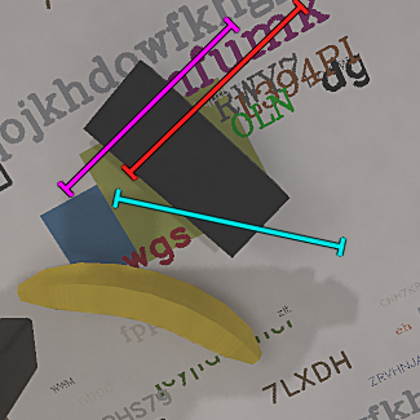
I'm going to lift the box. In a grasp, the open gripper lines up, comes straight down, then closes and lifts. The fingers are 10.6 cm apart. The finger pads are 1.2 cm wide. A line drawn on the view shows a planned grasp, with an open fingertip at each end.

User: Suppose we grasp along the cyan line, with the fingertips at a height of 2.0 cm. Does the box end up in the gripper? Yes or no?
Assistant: No
